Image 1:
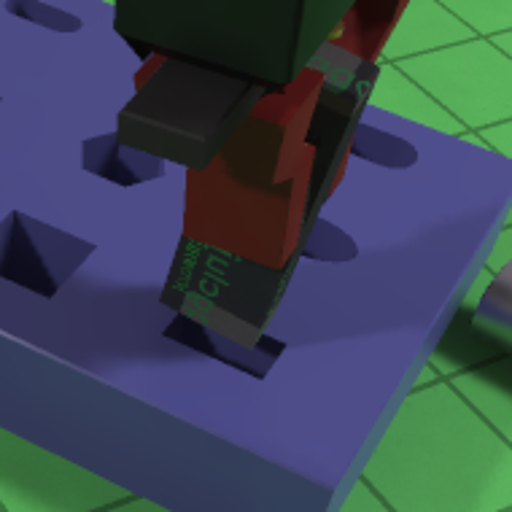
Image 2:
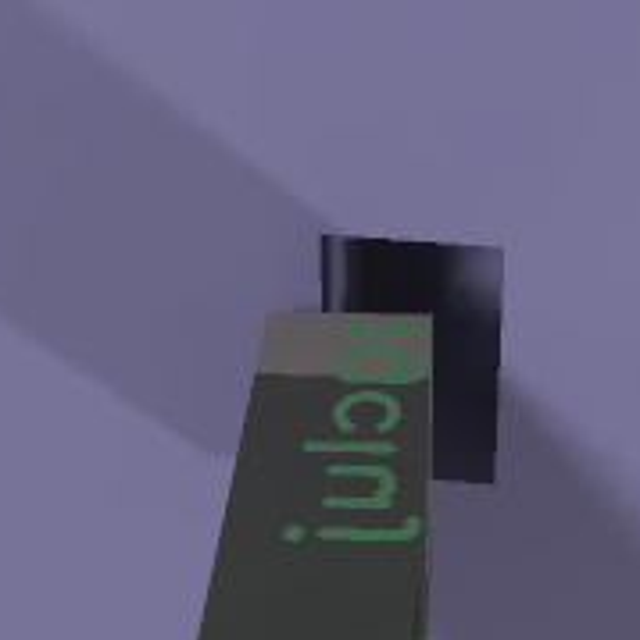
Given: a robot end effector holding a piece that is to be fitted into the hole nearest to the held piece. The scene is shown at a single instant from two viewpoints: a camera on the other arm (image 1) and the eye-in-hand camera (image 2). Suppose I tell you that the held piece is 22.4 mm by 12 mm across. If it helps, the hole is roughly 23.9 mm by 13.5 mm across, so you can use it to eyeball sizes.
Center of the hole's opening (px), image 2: (410, 364)
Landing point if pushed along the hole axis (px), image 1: (213, 320)
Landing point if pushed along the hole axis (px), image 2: (357, 404)
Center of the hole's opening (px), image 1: (224, 339)
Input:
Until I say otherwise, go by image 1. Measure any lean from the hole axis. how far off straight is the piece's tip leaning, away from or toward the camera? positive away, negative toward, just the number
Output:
+5°
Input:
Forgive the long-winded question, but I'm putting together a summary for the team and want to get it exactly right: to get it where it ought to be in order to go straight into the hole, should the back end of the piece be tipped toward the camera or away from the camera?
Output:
Away
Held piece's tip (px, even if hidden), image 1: (215, 311)
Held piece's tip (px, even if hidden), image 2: (352, 430)
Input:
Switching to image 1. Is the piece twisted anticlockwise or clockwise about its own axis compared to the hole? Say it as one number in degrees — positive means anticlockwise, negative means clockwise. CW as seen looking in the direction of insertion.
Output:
1
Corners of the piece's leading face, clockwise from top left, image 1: (184, 275), (268, 319), (248, 349), (162, 303)
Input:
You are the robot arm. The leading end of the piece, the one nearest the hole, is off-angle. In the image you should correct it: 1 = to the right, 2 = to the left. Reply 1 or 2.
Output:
1
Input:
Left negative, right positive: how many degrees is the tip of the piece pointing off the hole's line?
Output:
-5°
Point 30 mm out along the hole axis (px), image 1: (254, 227)
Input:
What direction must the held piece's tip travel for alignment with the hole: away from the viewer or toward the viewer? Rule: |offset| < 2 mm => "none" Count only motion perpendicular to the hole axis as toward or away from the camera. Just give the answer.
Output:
Toward
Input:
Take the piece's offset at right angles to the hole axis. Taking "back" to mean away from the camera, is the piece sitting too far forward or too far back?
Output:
too far back
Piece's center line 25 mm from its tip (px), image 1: (247, 228)
